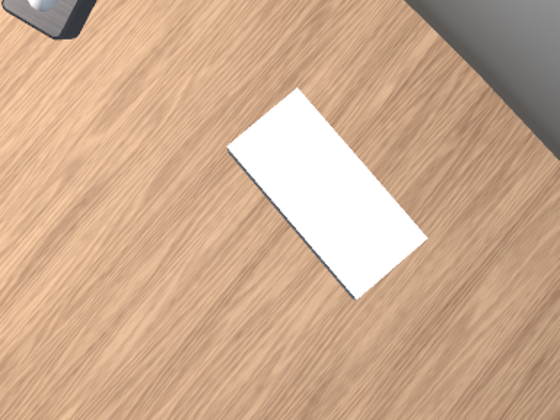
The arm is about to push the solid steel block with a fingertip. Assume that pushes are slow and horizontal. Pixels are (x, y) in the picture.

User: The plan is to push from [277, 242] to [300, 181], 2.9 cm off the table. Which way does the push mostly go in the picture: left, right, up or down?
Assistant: up

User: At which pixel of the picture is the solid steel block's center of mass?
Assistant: [325, 194]

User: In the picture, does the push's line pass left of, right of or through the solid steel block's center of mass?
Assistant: Left of it

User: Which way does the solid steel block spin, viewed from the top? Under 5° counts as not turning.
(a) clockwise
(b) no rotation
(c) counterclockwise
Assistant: a
